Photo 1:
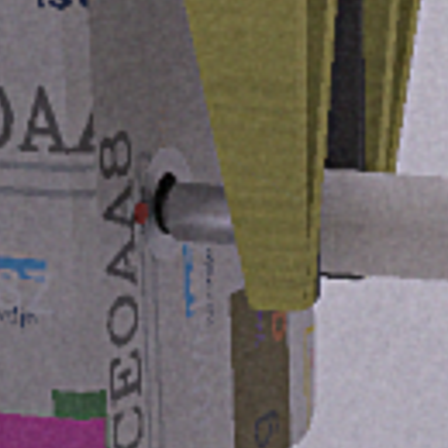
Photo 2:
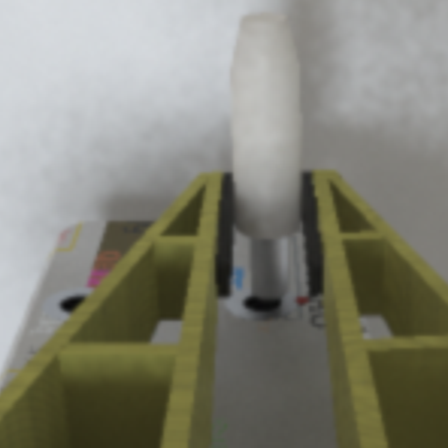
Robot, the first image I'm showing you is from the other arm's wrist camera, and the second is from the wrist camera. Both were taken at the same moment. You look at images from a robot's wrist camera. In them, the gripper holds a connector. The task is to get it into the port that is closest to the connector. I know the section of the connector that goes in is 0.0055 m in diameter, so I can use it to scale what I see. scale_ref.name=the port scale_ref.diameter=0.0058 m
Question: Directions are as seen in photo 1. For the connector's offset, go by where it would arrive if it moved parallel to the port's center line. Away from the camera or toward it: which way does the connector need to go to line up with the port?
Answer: away
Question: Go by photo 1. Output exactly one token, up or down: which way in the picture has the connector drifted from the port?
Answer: down
